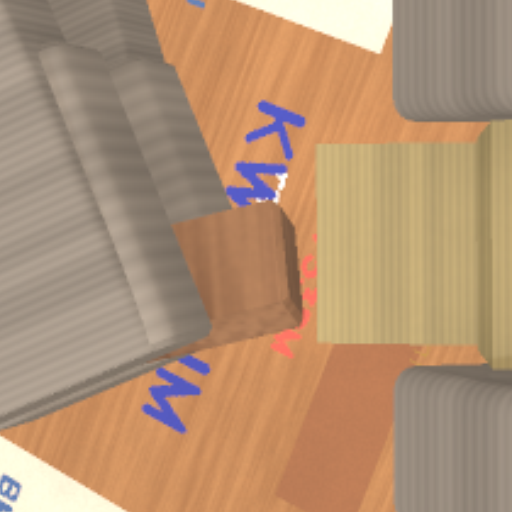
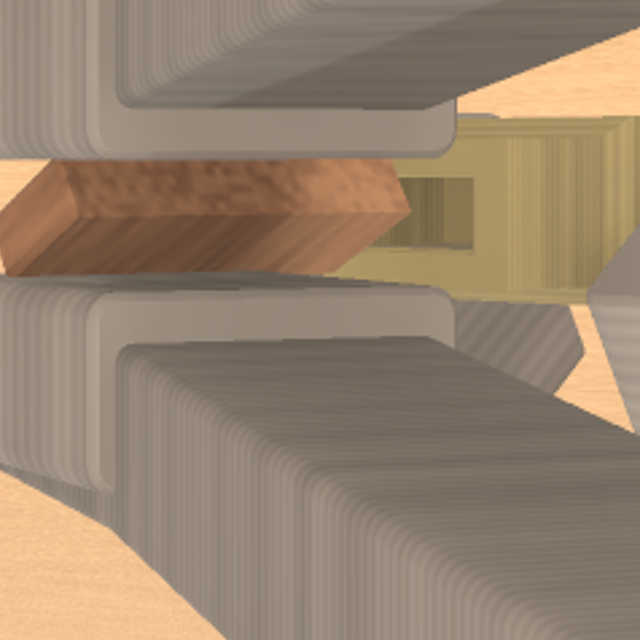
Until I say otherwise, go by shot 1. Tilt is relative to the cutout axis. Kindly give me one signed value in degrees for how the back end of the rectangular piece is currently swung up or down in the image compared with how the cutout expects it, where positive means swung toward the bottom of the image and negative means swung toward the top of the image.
+14°
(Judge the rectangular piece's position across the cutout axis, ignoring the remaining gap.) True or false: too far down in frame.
True
